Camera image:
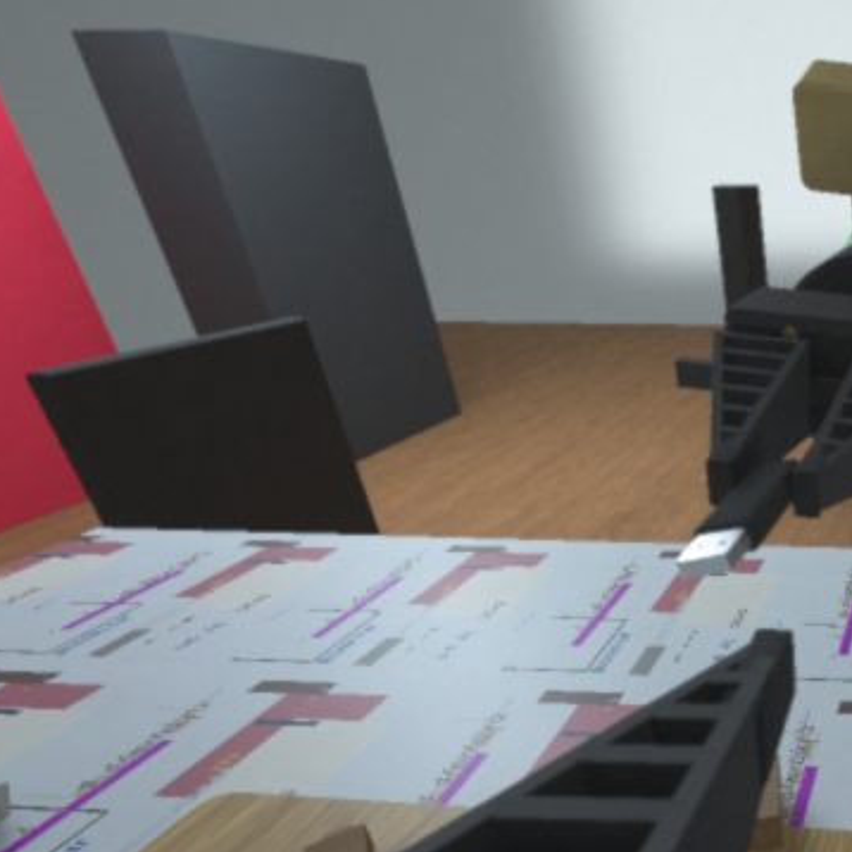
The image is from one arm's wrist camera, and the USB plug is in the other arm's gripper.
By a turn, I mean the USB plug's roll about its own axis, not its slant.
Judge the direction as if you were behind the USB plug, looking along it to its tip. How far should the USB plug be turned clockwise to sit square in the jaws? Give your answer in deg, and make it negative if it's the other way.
-19
